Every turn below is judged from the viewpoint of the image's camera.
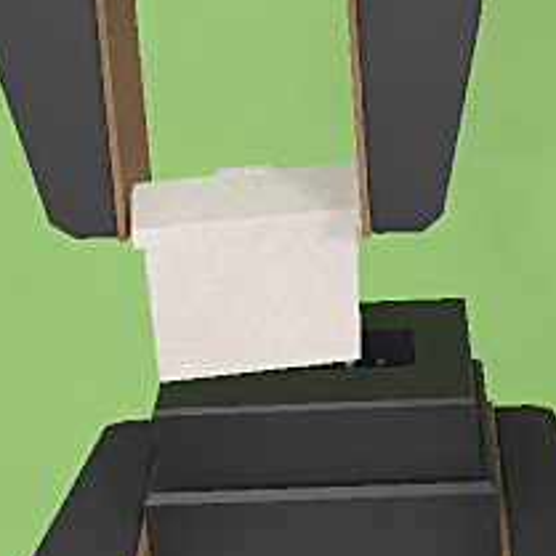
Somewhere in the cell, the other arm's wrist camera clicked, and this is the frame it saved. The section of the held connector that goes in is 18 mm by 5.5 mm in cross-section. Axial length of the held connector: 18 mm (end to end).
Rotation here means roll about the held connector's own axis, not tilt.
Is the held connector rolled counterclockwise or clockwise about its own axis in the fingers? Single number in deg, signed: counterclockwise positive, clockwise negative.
13
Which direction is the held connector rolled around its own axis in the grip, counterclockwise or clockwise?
Counterclockwise
